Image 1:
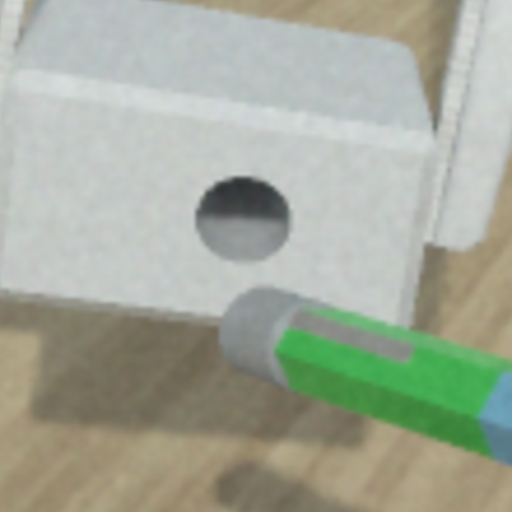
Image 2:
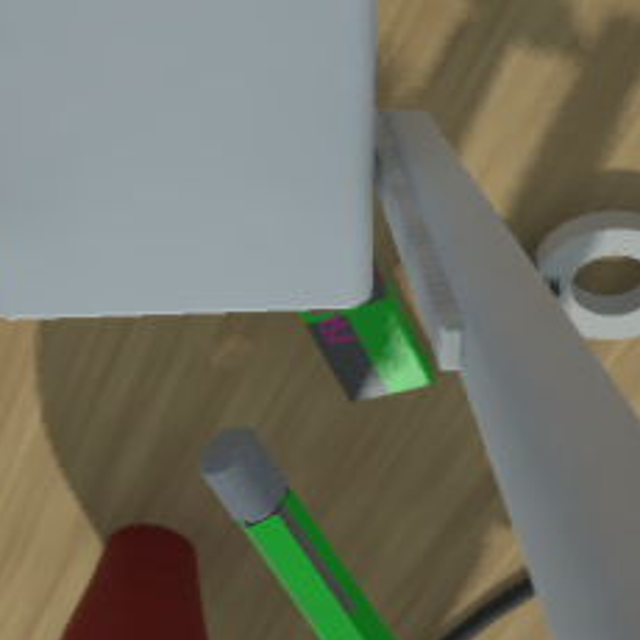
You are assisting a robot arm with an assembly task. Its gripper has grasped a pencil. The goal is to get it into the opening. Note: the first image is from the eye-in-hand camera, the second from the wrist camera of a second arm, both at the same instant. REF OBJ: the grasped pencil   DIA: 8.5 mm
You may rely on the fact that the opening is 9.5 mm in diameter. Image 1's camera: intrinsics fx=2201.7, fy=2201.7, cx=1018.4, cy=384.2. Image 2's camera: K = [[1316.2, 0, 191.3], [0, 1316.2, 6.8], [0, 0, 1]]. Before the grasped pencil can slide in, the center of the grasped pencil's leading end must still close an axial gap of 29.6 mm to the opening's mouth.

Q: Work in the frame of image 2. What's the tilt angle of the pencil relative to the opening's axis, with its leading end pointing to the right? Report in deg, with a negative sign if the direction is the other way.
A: -30

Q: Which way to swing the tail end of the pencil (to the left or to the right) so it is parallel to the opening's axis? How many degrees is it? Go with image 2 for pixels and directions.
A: Left, 30 deg

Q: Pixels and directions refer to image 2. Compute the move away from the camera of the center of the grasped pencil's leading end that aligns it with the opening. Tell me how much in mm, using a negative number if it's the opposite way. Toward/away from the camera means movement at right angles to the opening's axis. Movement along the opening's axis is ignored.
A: -1

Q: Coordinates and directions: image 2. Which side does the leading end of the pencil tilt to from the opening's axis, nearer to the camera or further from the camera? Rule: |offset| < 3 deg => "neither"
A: Further

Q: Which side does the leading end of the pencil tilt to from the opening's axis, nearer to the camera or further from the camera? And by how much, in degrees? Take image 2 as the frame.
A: Further, 14 deg
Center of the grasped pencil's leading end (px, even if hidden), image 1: (254, 329)
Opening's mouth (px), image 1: (243, 220)
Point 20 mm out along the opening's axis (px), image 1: (243, 285)
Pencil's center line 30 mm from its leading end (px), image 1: (451, 393)
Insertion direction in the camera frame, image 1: [-0.31, -0.38, 0.87]
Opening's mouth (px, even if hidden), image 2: (204, 258)
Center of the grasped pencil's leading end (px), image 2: (222, 444)
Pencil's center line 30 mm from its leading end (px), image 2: (344, 620)
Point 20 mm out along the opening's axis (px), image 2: (211, 390)
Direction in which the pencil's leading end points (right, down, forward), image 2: [-0.54, -0.83, -0.16]
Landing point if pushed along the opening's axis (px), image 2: (213, 254)
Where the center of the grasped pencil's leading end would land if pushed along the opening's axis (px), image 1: (253, 228)

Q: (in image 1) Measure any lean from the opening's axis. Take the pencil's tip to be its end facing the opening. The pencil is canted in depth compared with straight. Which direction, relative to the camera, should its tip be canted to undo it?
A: Toward the camera

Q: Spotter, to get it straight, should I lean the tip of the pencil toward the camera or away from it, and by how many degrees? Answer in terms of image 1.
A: Toward the camera, 9°
